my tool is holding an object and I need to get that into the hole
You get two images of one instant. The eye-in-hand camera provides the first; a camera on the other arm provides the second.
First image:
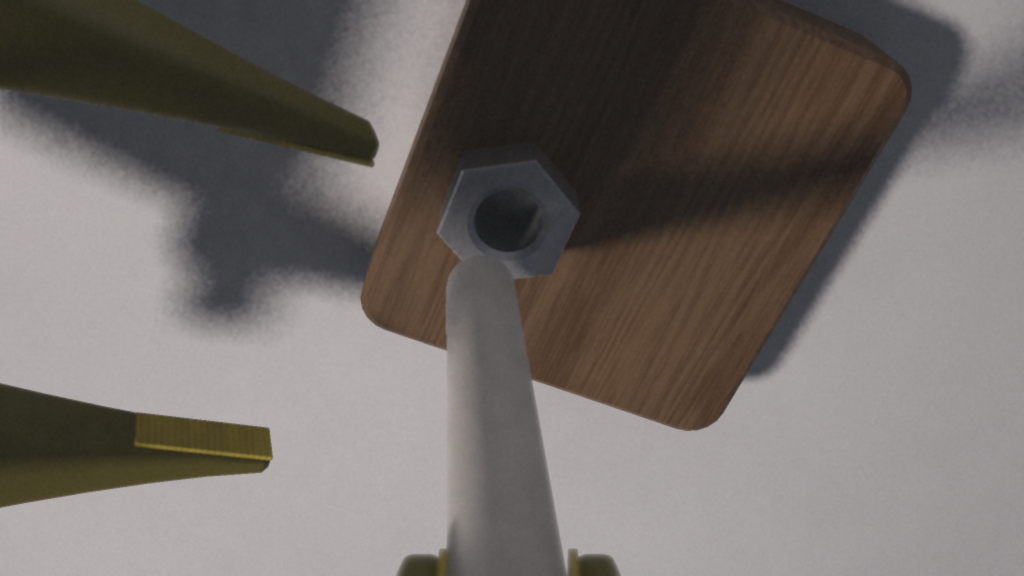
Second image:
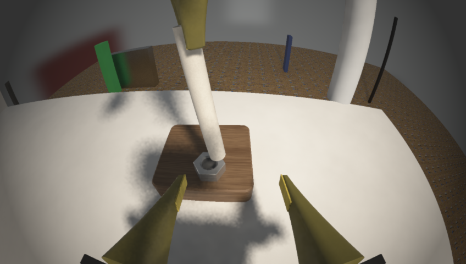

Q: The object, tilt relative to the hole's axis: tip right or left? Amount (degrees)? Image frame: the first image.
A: left, 3°

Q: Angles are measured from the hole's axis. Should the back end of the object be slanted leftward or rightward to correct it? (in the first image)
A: It should be slanted leftward.

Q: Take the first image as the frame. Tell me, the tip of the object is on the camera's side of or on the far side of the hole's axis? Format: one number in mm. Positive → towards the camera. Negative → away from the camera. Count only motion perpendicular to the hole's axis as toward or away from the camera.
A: -6.7

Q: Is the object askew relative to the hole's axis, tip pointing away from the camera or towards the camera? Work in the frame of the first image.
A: away
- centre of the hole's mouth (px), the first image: (508, 224)
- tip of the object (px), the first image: (480, 287)
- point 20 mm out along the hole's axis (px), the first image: (507, 274)
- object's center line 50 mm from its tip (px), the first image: (493, 428)
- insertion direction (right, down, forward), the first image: [0.00, -0.47, 0.88]
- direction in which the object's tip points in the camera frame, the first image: [-0.06, -0.36, 0.93]
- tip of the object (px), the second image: (217, 154)
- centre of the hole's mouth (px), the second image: (209, 162)
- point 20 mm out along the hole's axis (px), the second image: (206, 145)
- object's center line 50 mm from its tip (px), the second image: (201, 95)
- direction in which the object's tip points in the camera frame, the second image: [0.12, 0.75, 0.65]
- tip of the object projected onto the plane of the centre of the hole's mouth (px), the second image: (218, 164)
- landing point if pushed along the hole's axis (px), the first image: (482, 256)

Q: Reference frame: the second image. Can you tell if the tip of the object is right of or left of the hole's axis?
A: right
